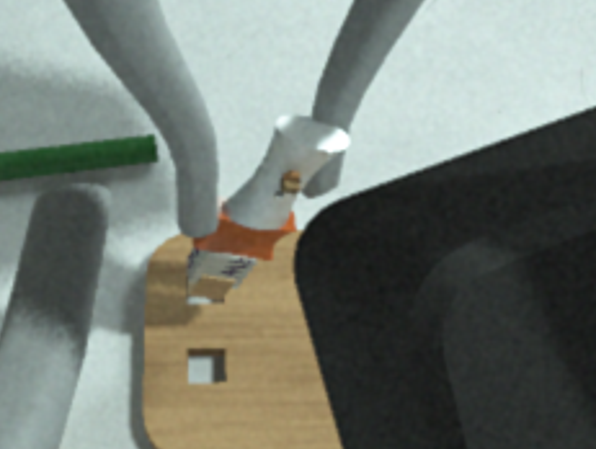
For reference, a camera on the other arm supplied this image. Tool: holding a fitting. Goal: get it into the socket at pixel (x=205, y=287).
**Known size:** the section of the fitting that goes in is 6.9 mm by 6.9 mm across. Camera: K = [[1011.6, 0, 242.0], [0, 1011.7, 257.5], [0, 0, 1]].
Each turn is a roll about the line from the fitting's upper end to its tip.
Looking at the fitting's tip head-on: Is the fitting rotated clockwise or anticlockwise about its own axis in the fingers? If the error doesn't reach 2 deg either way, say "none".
Anticlockwise
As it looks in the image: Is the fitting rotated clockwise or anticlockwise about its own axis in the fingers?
Clockwise
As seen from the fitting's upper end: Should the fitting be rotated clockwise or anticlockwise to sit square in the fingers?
Anticlockwise
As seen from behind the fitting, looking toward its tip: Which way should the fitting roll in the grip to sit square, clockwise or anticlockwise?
Anticlockwise
